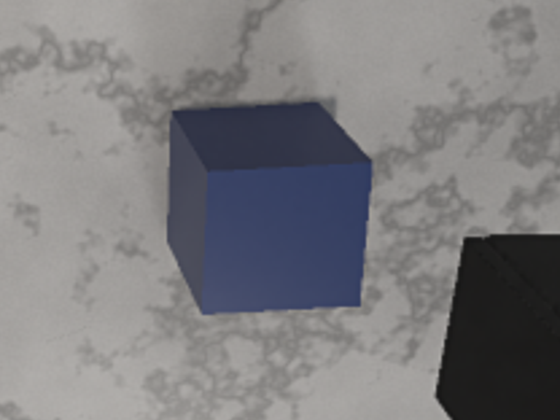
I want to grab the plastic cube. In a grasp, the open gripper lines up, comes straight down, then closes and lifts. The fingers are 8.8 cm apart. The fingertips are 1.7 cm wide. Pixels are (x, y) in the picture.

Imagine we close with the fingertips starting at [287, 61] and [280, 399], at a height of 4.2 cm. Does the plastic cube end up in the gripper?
No
